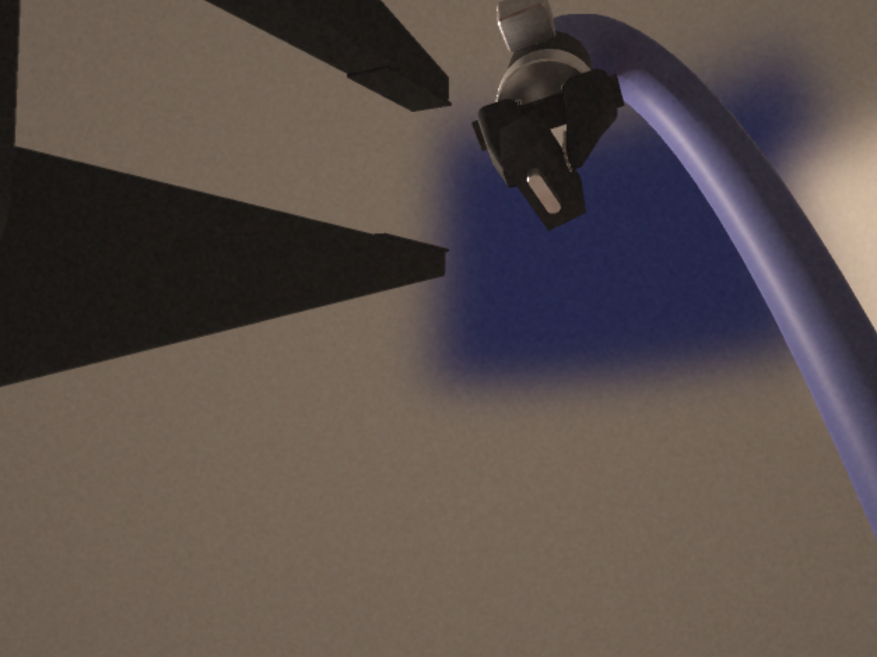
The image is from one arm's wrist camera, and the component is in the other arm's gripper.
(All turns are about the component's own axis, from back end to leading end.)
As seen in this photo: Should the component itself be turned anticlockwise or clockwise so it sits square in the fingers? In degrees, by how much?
12° clockwise
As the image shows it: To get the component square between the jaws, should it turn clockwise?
Yes
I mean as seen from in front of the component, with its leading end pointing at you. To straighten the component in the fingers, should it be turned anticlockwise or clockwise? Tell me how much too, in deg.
12° clockwise
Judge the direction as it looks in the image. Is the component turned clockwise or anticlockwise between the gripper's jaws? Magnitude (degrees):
12° anticlockwise
